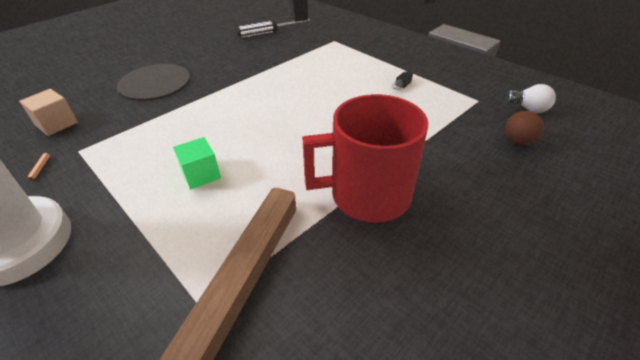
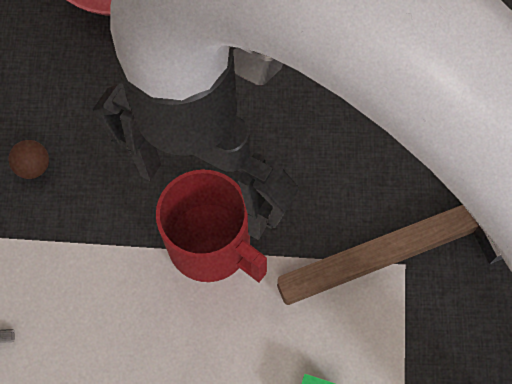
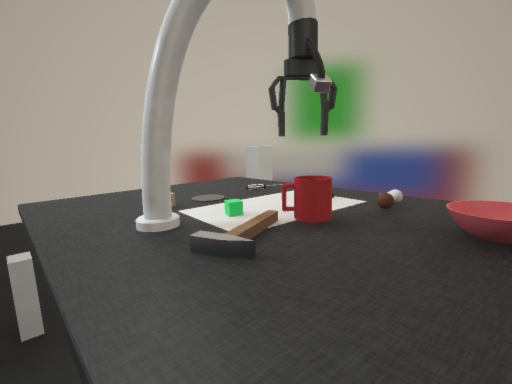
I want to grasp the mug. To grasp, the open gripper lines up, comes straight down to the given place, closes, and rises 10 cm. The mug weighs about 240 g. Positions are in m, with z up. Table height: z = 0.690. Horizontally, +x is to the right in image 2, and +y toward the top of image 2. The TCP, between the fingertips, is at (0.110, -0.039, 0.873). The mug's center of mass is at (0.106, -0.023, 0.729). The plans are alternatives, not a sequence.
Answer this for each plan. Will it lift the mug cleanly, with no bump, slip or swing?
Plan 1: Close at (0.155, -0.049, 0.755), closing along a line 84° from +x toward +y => Yes.
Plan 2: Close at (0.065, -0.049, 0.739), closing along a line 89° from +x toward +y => No.
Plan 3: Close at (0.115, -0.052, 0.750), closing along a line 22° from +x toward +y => Yes.
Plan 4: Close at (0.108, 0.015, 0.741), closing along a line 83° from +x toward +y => Yes.
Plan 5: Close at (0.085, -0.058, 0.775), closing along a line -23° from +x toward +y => No.
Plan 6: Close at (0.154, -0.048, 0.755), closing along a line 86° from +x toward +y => Yes.
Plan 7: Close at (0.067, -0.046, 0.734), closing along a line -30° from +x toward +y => No.
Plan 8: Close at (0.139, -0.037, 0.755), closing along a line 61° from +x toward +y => Yes.
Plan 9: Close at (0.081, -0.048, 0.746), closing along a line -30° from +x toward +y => No.
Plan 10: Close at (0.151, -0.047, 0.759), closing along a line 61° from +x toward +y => Yes.
